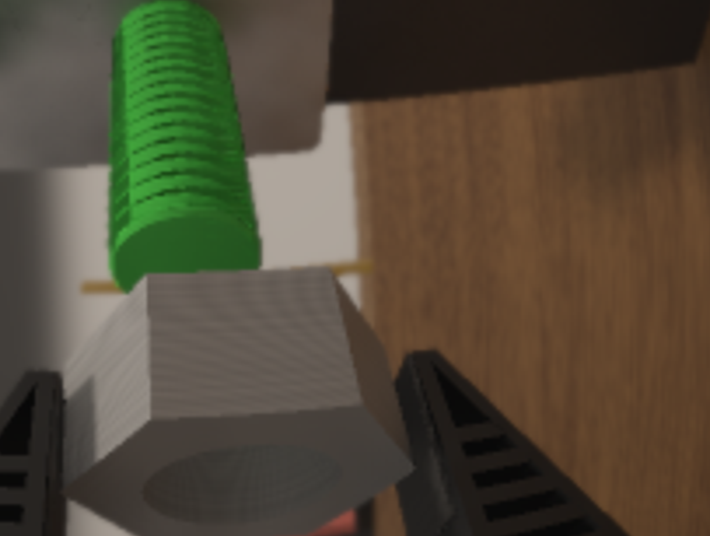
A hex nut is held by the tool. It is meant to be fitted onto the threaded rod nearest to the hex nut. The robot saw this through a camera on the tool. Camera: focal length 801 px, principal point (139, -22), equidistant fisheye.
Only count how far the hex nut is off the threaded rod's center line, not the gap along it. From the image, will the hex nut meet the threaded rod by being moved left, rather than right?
Yes

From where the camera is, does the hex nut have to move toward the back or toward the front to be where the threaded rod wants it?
front

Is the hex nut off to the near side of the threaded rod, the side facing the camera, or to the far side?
far

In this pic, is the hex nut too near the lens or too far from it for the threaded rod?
Too far
